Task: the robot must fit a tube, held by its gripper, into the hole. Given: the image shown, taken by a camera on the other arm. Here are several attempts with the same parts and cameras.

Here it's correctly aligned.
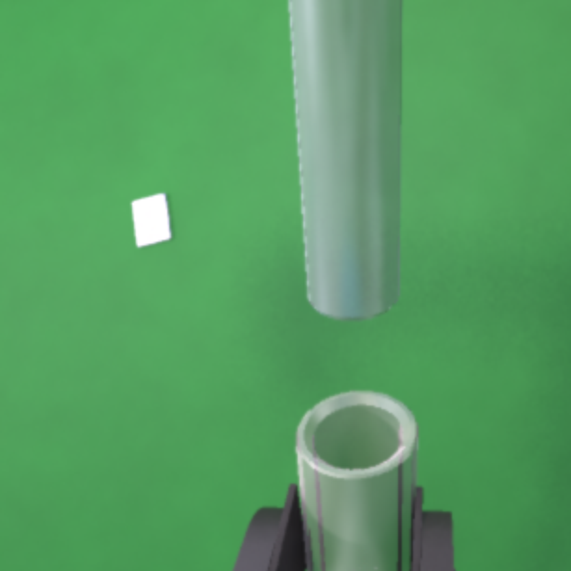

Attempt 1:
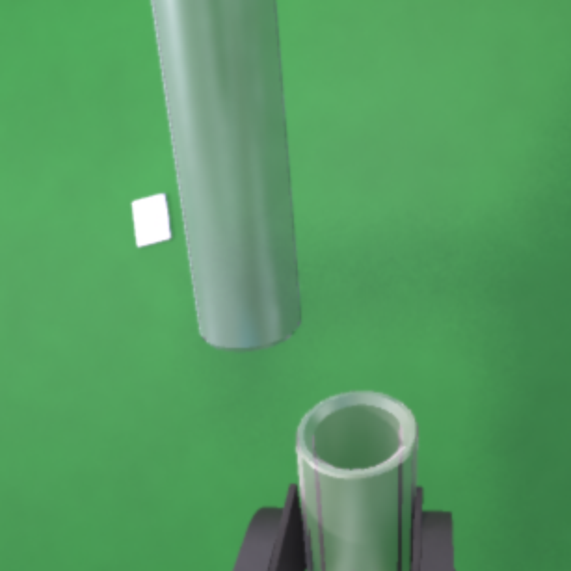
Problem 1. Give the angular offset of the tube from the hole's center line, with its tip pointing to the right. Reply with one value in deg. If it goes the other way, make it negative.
0.5

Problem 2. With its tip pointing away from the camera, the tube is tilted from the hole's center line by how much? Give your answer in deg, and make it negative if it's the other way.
-4.7

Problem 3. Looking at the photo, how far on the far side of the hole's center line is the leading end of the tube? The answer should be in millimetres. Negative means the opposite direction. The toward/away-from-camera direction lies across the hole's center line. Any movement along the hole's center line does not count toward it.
-3.5

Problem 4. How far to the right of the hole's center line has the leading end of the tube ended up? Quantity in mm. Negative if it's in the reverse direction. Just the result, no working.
-14.5
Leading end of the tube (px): [252, 329]
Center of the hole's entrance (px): [358, 429]

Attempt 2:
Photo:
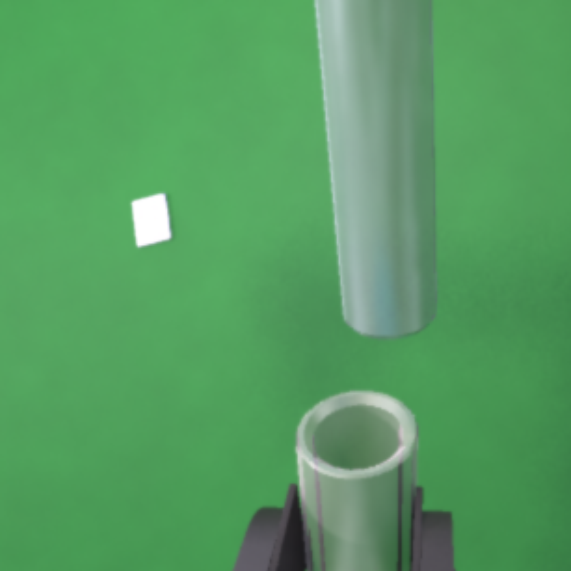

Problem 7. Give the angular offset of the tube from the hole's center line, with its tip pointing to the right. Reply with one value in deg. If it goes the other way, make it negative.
2.6

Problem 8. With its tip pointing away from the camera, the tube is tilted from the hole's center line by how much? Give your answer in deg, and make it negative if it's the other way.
-0.6

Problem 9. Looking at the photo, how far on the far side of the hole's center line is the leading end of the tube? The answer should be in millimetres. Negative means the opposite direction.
-3.7

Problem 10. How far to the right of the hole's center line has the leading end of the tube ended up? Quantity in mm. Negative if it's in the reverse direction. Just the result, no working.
5.2
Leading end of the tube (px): [390, 315]
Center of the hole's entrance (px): [358, 429]

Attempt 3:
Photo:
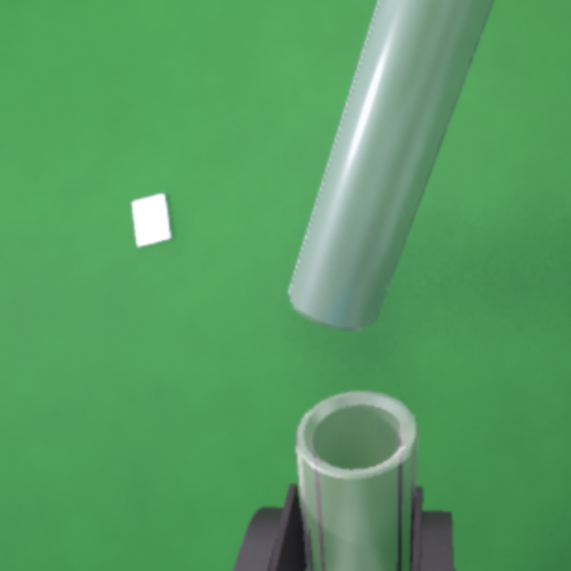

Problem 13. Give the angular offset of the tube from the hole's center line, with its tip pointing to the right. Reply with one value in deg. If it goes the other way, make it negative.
-18.7

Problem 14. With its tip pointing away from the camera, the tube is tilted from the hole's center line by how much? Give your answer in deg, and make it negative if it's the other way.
-2.5

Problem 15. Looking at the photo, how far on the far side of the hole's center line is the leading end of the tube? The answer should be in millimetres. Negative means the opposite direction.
-1.5

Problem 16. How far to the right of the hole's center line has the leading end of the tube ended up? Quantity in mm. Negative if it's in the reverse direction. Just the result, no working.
-3.2
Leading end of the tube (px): [332, 307]
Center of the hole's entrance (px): [358, 429]
